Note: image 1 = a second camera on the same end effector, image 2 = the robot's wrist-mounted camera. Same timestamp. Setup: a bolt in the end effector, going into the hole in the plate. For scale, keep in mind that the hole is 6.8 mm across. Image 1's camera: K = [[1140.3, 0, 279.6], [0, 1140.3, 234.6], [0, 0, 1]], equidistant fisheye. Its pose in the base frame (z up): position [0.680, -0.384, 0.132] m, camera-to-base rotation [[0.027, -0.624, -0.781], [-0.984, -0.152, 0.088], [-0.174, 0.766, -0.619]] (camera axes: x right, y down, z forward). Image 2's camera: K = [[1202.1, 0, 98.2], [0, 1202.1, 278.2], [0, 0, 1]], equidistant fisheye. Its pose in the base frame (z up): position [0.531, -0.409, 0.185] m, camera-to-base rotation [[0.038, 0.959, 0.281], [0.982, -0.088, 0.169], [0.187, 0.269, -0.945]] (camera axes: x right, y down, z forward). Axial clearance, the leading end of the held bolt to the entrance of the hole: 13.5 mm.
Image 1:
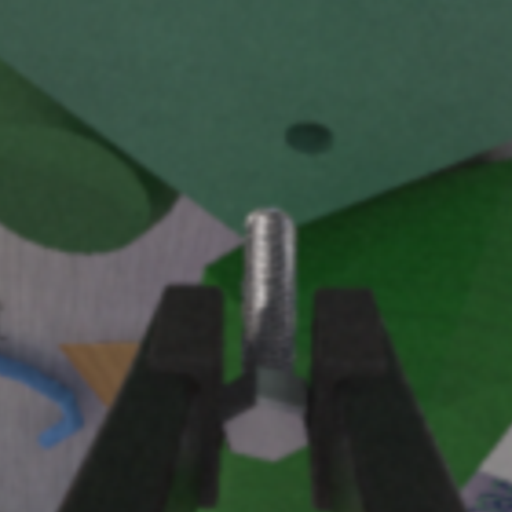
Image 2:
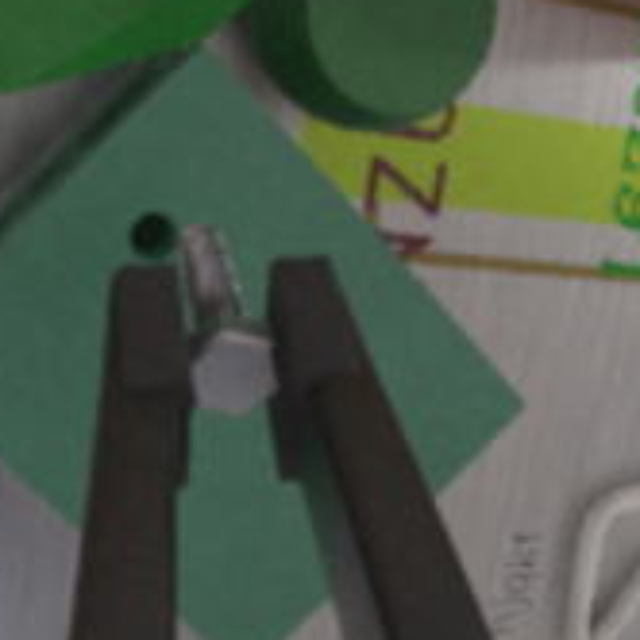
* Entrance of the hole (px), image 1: [310, 138]
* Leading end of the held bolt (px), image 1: [270, 225]
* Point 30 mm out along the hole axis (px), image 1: [284, 336]
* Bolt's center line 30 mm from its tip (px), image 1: [266, 410]
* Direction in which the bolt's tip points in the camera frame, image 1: [0.01, -0.66, 0.75]
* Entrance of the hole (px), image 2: [153, 236]
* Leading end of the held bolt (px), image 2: [199, 243]
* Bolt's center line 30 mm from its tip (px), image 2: [229, 361]
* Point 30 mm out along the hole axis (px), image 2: [198, 282]
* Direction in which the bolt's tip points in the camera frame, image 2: [-0.03, -0.44, 0.90]
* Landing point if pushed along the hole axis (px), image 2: [179, 225]
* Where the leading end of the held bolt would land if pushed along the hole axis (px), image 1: [282, 142]

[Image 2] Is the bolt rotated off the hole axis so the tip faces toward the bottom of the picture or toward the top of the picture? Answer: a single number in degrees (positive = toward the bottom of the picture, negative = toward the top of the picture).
-14

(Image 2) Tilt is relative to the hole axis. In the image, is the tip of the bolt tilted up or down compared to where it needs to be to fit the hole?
up

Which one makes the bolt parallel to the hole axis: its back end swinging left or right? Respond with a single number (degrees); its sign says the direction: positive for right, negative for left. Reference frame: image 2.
+5

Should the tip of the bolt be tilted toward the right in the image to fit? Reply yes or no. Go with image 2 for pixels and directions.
no

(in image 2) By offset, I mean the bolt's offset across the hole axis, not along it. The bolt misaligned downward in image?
No

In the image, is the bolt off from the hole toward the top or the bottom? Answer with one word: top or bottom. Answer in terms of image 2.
top

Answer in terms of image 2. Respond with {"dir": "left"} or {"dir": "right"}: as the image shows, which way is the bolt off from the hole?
{"dir": "right"}

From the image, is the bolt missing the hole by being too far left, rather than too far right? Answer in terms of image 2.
No

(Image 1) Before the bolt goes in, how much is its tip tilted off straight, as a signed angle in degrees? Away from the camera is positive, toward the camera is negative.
+14°
